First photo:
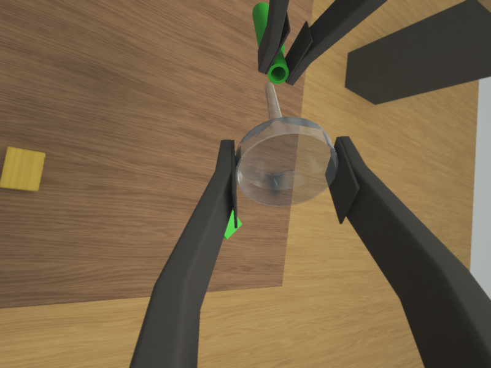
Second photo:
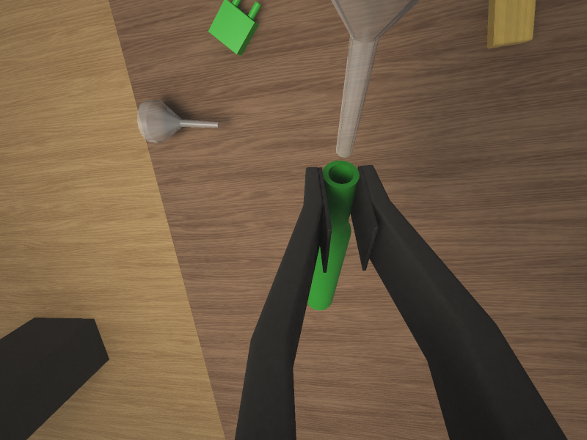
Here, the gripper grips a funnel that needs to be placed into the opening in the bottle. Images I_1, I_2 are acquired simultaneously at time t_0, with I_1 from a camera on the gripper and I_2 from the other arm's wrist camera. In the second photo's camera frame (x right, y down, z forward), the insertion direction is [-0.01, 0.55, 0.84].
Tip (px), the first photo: (268, 87)
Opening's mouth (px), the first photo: (278, 73)
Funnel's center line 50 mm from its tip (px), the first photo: (278, 136)
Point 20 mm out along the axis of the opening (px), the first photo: (282, 90)
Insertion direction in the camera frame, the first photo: [-0.05, -0.72, 0.69]
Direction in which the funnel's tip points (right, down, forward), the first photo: [-0.05, -0.72, 0.70]
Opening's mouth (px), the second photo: (341, 174)
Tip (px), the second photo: (344, 151)
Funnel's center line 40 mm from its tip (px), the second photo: (364, 38)
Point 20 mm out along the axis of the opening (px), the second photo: (348, 128)
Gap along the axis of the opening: 1.7 mm
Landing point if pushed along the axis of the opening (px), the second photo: (343, 154)
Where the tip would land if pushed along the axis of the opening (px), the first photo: (268, 85)
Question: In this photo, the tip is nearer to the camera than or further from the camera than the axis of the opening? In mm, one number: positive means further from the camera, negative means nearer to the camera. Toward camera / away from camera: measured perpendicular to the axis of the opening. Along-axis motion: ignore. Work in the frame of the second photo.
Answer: 9.1
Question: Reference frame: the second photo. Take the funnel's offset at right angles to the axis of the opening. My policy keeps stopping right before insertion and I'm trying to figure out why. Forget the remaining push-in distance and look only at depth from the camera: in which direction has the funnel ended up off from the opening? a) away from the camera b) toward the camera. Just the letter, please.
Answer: a
